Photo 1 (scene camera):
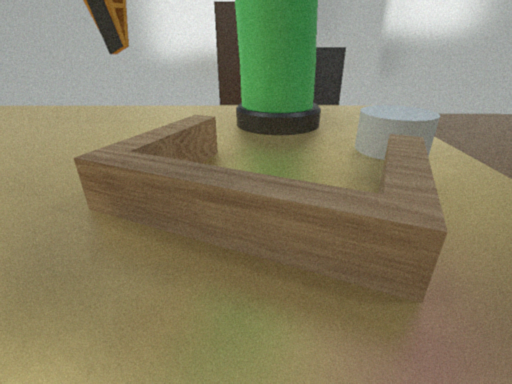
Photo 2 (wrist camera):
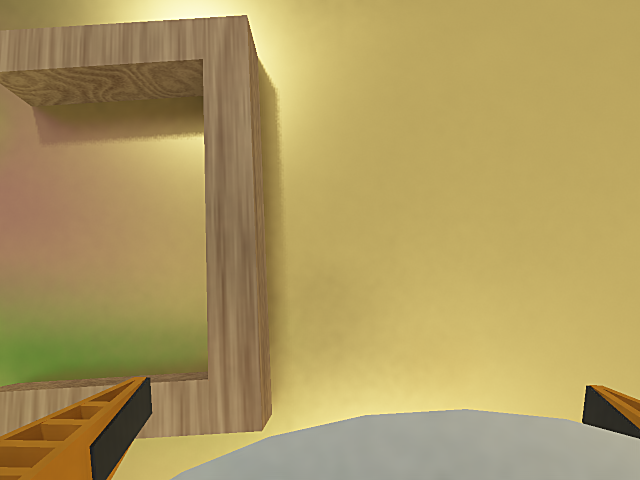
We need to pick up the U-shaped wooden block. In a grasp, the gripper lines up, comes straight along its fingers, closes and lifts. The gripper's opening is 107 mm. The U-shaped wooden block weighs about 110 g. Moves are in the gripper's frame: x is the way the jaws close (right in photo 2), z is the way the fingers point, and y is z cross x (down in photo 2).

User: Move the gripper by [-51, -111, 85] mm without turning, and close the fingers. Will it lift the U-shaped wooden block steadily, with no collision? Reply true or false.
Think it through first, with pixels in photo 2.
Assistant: Open fingertips: [89, 19] and [363, 21]
Their height above the table: 35 mm
Way in: clear.
Between the pads: nothing. They close 4 mm short of it.
Answer: false

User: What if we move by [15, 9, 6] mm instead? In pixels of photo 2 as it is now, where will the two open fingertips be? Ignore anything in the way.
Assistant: [220, 414] and [626, 422]
